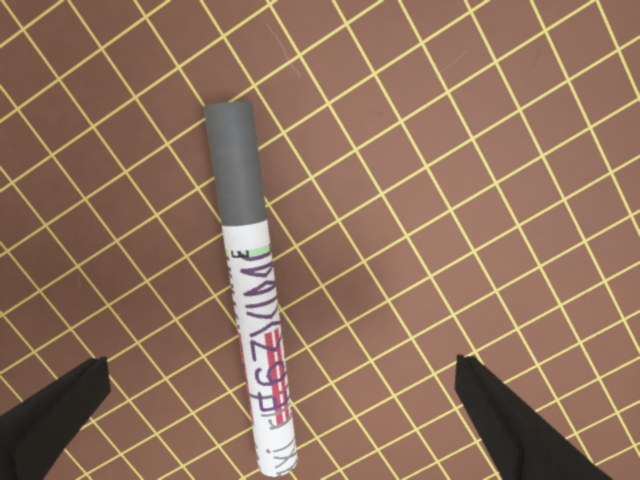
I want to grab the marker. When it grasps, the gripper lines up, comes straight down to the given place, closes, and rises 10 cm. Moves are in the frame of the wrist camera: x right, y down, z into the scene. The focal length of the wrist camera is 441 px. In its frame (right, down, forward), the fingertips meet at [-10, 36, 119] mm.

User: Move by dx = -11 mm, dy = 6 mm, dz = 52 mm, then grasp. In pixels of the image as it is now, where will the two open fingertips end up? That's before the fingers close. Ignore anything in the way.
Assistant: [144, 347] and [385, 345]

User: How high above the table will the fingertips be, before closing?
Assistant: 6 mm

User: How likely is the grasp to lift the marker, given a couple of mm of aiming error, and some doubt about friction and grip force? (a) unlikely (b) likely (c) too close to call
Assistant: b

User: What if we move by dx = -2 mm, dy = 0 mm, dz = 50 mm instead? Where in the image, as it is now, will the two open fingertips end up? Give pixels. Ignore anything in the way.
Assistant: [167, 334] and [410, 332]

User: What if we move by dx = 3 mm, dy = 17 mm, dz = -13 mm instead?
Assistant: [94, 462] and [483, 459]

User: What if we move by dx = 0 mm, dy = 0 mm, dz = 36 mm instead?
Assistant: [158, 342] and [423, 340]
